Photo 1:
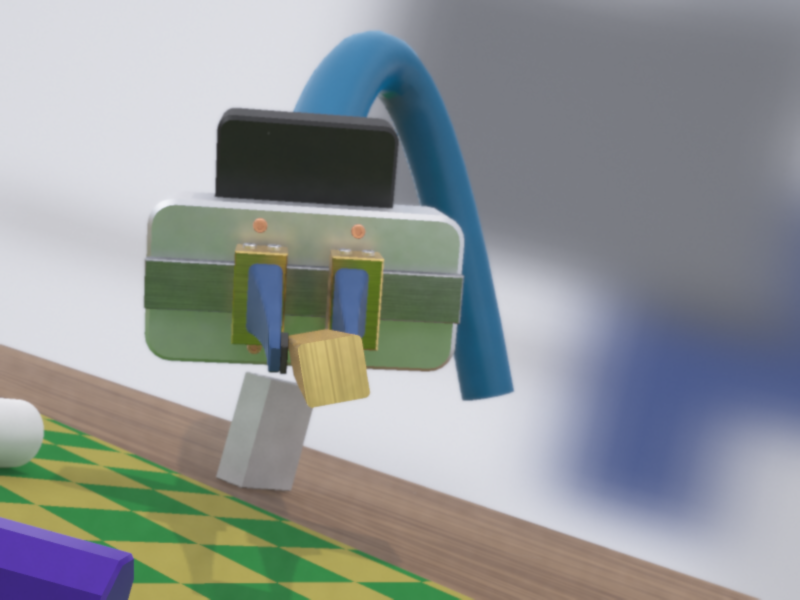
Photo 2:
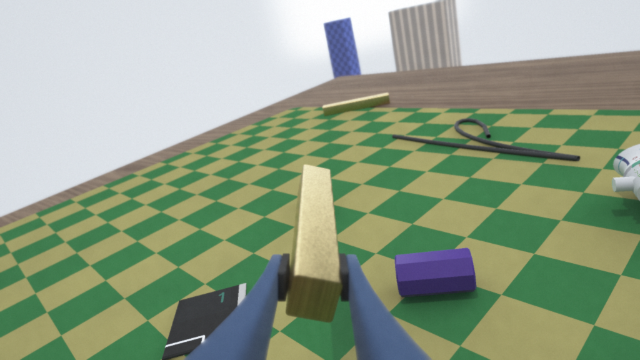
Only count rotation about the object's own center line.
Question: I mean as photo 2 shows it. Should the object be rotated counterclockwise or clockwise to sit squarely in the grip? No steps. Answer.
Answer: Counterclockwise
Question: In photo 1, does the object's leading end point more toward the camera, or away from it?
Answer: Toward
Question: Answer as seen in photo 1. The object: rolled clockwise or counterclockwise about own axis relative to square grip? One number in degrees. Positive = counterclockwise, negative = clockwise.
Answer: +12.4
